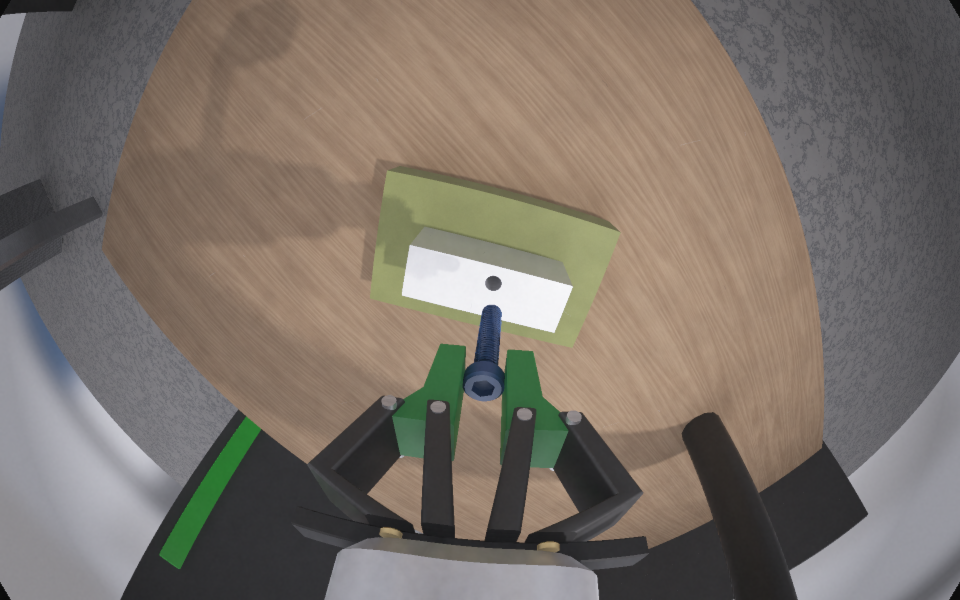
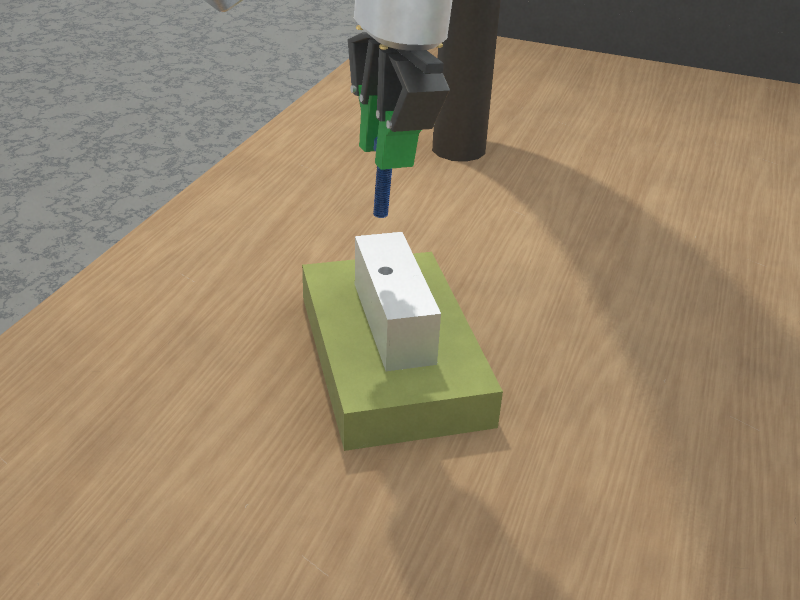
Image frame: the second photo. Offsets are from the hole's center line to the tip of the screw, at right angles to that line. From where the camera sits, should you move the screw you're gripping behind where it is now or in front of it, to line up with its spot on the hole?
Behind
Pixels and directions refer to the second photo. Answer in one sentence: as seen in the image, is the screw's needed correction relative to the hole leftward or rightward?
Its needed correction is rightward.
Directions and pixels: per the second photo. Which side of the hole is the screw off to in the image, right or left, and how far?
Left, 4.4 mm
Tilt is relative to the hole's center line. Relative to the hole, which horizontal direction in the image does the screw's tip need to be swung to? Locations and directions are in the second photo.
Right
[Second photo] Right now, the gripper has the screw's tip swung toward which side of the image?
Left
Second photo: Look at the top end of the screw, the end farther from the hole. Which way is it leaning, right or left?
Right
